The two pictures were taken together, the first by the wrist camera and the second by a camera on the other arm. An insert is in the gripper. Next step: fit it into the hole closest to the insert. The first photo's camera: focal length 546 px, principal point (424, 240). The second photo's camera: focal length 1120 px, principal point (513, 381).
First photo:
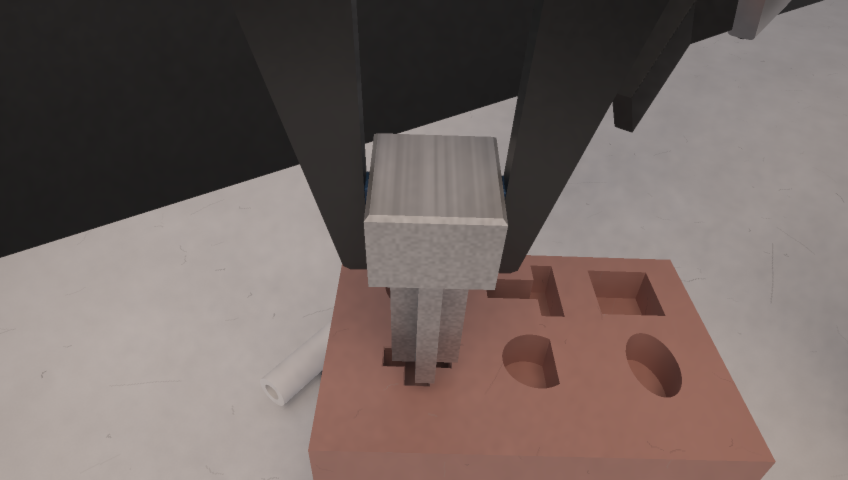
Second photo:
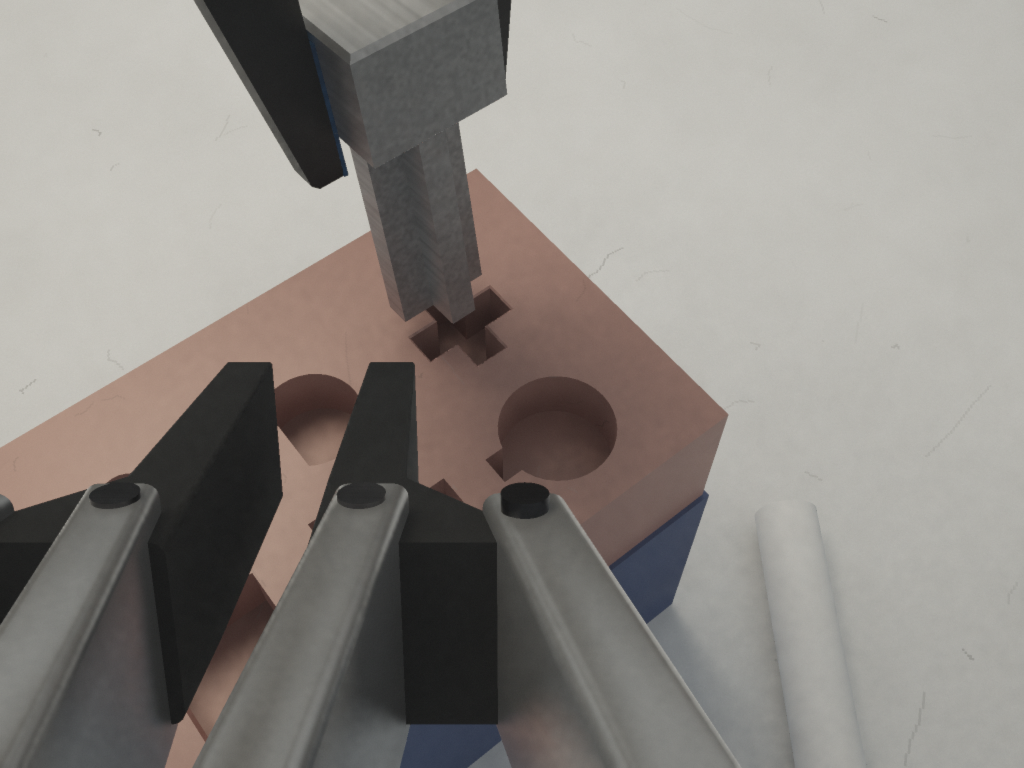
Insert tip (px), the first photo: (424, 353)
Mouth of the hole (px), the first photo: (417, 356)
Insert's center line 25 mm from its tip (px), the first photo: (427, 306)
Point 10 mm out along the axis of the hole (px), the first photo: (418, 336)
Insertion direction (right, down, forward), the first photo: [-0.04, 0.77, 0.63]
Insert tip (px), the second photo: (436, 290)
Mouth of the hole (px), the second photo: (460, 322)
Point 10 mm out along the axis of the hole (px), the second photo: (458, 295)
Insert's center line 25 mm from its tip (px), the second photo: (418, 203)
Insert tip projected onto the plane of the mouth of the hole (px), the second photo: (438, 312)
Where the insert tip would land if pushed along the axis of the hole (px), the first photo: (423, 370)
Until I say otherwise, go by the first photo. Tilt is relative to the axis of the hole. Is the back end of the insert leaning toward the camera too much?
Yes
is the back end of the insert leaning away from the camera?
no
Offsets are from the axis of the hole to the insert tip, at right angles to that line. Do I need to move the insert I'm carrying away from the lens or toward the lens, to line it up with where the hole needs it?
I need to move it away from the lens.
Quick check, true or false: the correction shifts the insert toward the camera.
False
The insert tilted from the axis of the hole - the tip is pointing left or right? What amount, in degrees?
0°
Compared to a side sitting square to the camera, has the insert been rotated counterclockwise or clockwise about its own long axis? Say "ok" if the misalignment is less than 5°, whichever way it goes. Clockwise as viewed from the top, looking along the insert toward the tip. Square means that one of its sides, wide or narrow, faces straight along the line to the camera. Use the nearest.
ok
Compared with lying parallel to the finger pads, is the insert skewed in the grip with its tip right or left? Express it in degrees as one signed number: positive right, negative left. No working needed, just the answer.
0
